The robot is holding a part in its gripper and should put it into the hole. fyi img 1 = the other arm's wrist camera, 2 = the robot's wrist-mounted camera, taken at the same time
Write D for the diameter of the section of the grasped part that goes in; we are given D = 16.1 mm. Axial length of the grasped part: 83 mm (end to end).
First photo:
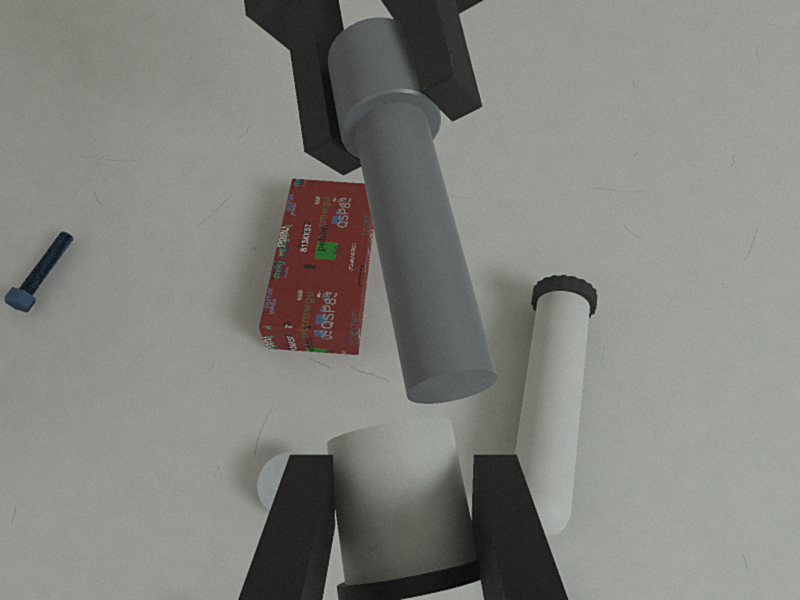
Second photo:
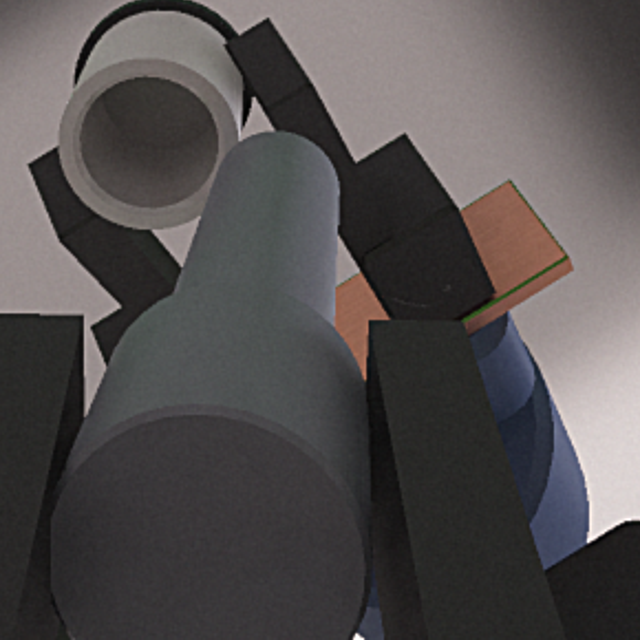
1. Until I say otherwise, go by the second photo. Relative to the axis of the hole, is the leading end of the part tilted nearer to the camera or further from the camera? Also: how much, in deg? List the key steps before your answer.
Leading end at (276, 191)
50 mm back along its center line: (244, 357)
If it were straight, that would be at (278, 404)
The difference has a component of 40.6 px nearer to the camera
At about 9.9 px/mm, that's 40.6 / 9.9 = 4.1 mm
Its back end leans asin(4.1 / 50) = 5° that way, so its leading end points further from the camera
Answer: 5° further
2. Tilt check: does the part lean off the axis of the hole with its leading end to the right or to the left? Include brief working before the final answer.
Leading end at (276, 191)
50 mm back along its center line: (244, 357)
If it were straight, that would be at (278, 404)
The difference has a component of 39.9 px to the left
At about 10.98 px/mm, that's 39.9 / 10.98 = 3.6 mm
Its back end leans asin(3.6 / 50) = 4° that way, so its leading end points to the right
Answer: Right
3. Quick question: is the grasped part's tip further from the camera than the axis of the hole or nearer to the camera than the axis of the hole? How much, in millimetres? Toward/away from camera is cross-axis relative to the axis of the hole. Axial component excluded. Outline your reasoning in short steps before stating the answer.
The second photo: leading end at (276, 191), hole at (148, 145)
The first photo: leading end at (452, 387), hole at (389, 433)
Let g be the gap along the axis, d the offset away from the second photo's camera, and s the offset to the right in the second photo
s ≈ 17.1 mm
In the second photo it looks 1.8 mm out along the axis: 0.36 g + 0.92 d - 0.13 s = 1.8
In the first photo it looks 5.7 mm out along the axis: 0.99 g + 0.12 d + 0.09 s = 5.7
Solving: g = 3.9 mm, d = 2.9 mm
Answer: 2.9 mm further
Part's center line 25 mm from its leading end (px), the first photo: (423, 265)
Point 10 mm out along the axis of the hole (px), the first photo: (380, 382)
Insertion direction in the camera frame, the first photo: [0.18, 0.92, -0.35]
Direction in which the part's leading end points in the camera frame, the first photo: [0.18, 0.88, -0.44]
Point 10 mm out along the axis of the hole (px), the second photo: (141, 173)
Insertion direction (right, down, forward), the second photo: [0.03, -0.23, 0.97]
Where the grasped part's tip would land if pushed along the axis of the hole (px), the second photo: (276, 180)
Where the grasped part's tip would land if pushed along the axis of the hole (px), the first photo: (456, 410)
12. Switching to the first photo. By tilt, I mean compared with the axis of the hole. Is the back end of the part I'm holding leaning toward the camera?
No.
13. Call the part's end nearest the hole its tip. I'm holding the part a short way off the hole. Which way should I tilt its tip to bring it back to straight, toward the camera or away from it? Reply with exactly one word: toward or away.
away
